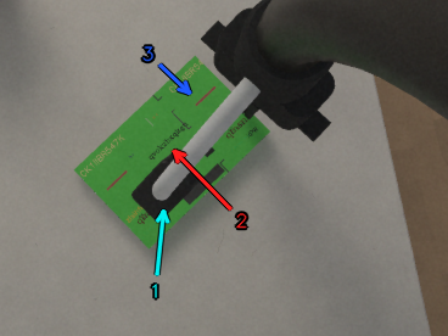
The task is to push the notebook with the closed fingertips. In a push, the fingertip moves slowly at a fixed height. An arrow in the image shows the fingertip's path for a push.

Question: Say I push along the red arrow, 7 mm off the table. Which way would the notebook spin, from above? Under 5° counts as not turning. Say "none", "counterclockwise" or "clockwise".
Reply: none
